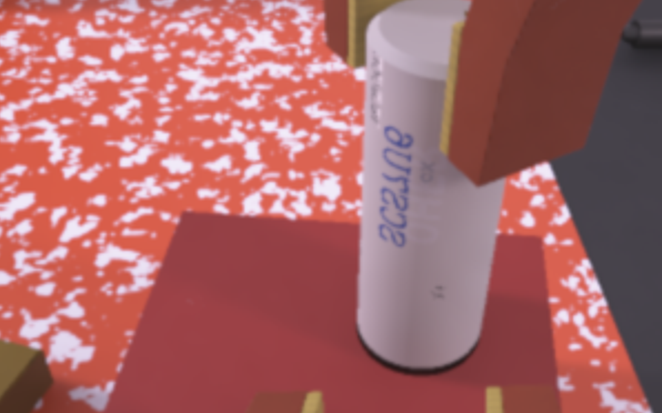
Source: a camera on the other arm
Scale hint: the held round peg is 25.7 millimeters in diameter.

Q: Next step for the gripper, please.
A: It's lined up and straight, so slide it straight in.
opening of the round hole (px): x=419, y=326
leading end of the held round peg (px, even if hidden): x=419, y=324
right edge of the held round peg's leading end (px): x=471, y=329
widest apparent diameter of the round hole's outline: 123 px
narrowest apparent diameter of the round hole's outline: 93 px
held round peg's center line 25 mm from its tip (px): x=428, y=237
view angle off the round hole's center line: 42°
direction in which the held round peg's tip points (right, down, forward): [-0.12, 0.77, 0.63]
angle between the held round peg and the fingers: 0°
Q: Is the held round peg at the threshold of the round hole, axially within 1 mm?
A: yes
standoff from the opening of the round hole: 0.7 mm
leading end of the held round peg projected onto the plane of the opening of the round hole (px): x=419, y=326
